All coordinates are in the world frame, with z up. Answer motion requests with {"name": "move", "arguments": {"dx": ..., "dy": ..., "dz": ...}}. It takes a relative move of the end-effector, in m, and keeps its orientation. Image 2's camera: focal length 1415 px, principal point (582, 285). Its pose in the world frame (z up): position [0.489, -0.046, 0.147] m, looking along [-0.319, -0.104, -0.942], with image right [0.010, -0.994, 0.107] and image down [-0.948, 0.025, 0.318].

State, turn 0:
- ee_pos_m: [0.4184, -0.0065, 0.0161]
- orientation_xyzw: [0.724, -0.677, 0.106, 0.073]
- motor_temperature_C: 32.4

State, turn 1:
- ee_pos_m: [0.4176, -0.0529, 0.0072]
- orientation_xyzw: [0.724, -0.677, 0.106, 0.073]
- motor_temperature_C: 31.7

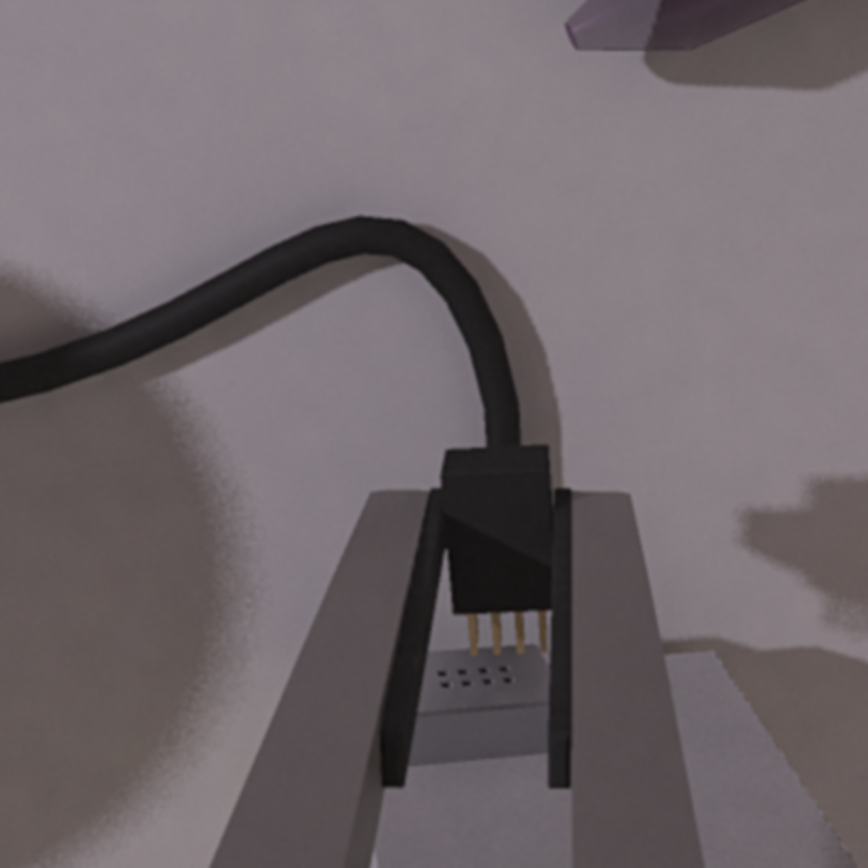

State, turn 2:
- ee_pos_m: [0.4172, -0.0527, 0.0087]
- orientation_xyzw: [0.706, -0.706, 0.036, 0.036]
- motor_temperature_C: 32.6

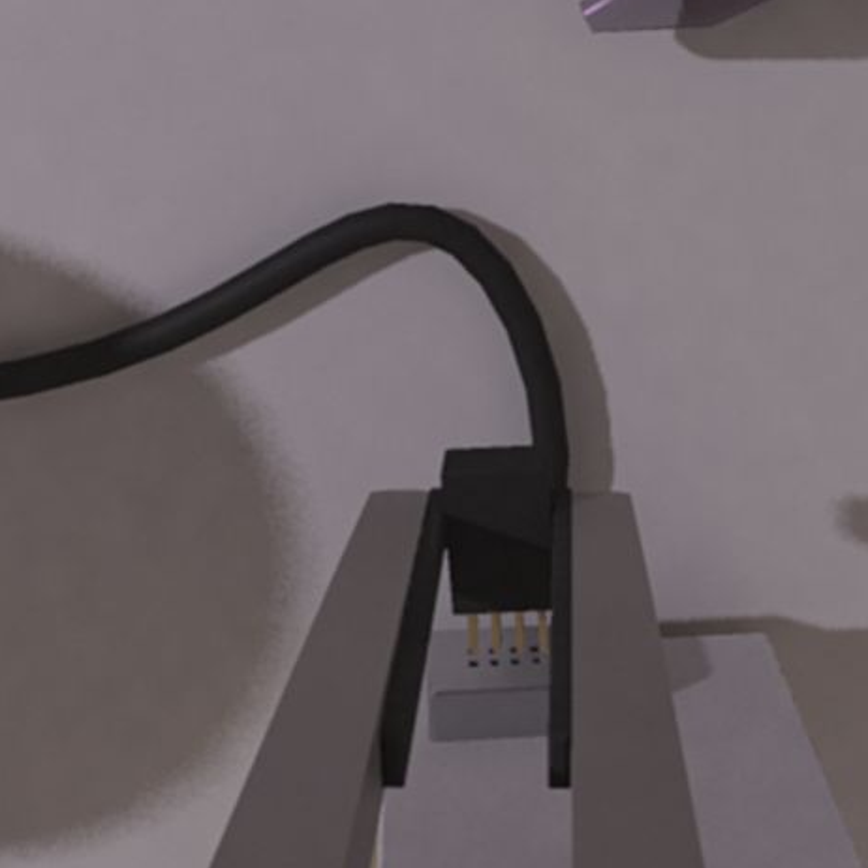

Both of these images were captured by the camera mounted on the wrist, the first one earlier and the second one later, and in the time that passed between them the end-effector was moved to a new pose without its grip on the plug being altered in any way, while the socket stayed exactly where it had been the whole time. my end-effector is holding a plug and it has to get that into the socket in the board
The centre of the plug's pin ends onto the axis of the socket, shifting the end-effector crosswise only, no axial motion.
{"name": "move", "arguments": {"dx": 0.0000, "dy": -0.0002, "dz": -0.0152}}
